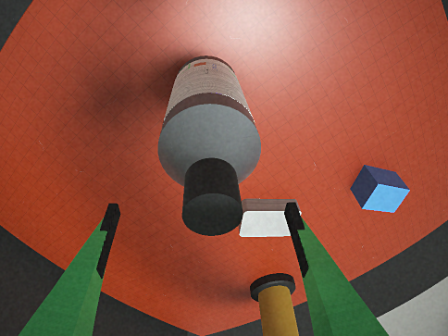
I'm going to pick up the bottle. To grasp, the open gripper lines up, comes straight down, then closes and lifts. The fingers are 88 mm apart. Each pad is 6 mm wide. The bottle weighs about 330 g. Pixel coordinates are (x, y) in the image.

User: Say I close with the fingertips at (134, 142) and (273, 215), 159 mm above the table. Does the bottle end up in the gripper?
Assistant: Yes.
